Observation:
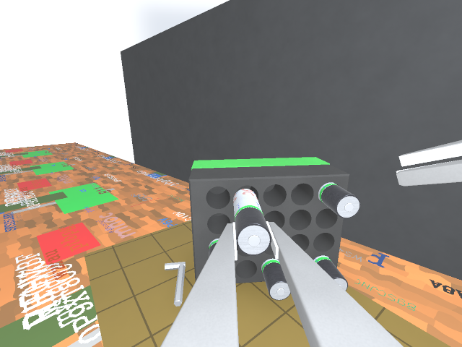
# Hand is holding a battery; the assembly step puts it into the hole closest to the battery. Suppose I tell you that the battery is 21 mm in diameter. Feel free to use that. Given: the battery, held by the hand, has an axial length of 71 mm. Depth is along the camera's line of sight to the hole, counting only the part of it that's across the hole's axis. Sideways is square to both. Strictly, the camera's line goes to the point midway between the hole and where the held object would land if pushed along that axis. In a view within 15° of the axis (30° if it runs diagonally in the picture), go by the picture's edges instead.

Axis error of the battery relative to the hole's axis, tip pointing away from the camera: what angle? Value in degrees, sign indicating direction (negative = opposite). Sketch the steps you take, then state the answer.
If it were straight, the battery would be seen about 24° from end-on
It's seen about 20° from end-on
Its rear end leans 24 - 20 = 4° toward the camera, so its tip points away from the camera
Answer: 4
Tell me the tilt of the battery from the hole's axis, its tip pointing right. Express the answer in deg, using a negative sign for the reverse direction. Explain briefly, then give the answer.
Tip at [245, 199]
50 mm back along its center line: [250, 225]
If it were straight, that would be at [255, 227]
The difference has a component of 3.3 px left
At about 1.48 px/mm, that's 3.3 / 1.48 = 2.2 mm
Its rear end leans asin(2.2 / 50) = 3° that way, so its tip points right
Answer: 3
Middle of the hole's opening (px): [246, 196]
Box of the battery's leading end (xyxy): [233, 188, 256, 210]
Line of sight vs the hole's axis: 23°
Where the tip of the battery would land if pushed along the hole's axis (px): [244, 197]
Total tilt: 4°
